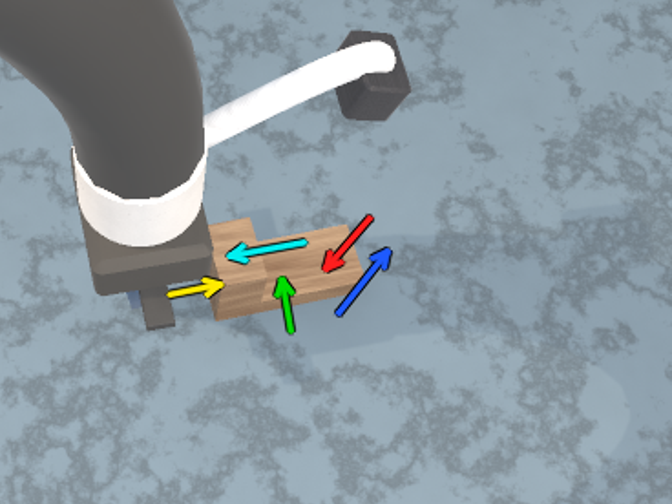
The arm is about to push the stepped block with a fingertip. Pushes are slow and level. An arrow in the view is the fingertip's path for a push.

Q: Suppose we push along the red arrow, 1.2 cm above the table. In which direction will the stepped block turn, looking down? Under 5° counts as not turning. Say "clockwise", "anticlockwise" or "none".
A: clockwise
